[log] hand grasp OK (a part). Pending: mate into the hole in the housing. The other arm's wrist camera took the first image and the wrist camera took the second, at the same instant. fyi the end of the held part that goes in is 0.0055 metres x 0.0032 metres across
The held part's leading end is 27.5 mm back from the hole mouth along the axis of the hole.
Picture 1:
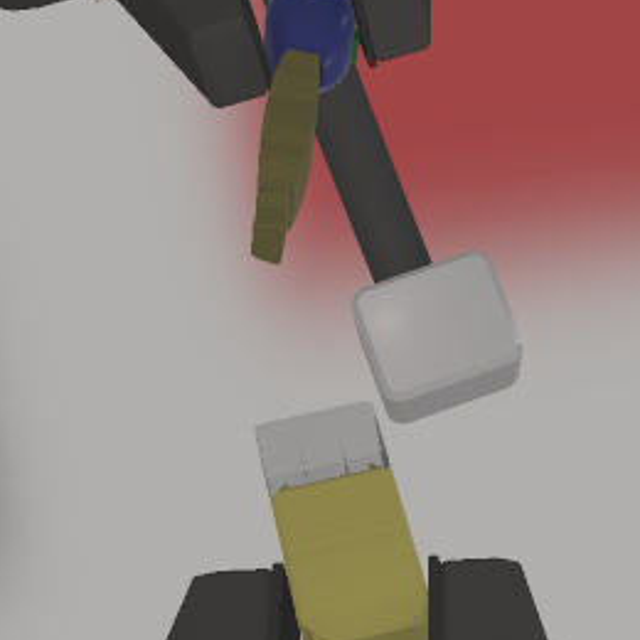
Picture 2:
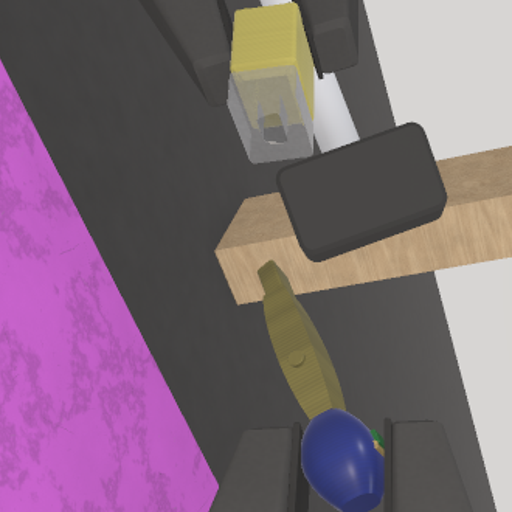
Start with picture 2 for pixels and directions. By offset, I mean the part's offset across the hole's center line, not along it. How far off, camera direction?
3.0 mm too far from the camera.
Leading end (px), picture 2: (271, 272)
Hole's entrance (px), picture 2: (271, 129)
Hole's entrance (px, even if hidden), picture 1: (322, 459)
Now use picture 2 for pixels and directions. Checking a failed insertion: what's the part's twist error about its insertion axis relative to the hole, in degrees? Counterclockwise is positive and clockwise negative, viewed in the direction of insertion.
12°
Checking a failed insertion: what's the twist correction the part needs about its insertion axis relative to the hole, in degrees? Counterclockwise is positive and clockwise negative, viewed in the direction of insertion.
-12°
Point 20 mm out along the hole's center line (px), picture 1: (285, 316)
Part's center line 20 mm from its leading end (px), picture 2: (310, 373)
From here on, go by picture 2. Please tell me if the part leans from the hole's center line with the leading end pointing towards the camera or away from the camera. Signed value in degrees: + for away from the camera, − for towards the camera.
5
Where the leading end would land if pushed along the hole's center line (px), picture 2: (276, 144)
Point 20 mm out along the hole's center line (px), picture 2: (267, 221)
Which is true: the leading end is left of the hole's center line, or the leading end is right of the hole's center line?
Right
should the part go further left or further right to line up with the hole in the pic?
further left
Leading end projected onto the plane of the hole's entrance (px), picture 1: (317, 437)
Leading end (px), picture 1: (266, 244)
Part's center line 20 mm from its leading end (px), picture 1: (292, 119)
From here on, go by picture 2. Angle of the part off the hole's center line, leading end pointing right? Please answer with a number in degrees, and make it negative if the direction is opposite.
-18
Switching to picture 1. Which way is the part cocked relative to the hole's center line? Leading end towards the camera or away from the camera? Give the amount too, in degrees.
0°
